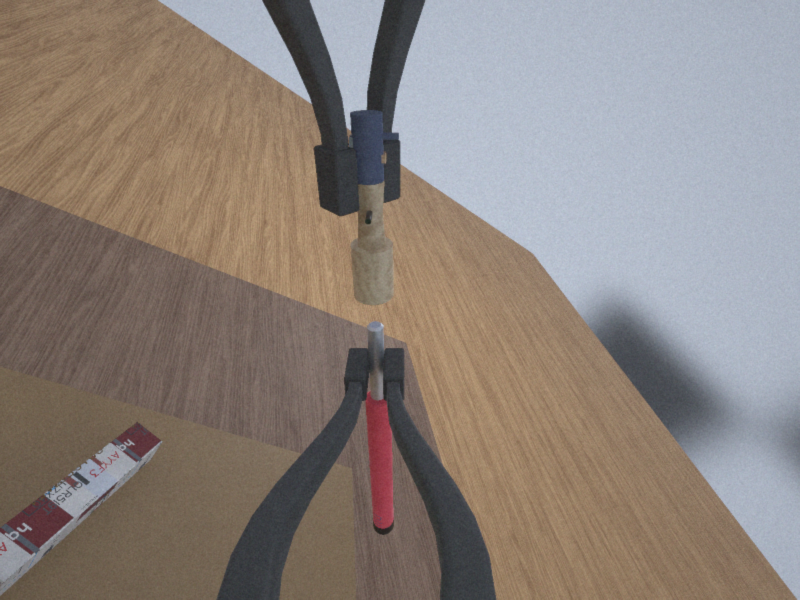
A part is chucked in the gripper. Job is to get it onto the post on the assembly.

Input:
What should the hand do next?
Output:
It's lined up and straight, so push it straight on.
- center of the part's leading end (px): x=373, y=295
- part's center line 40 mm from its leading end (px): x=368, y=156
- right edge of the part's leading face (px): x=393, y=294
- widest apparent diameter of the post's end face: 12 px
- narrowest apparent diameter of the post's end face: 7 px
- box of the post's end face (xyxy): [369, 321, 380, 328]
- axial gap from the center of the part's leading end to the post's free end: 10.9 mm
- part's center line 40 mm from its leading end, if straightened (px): x=368, y=156
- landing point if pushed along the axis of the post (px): x=375, y=324
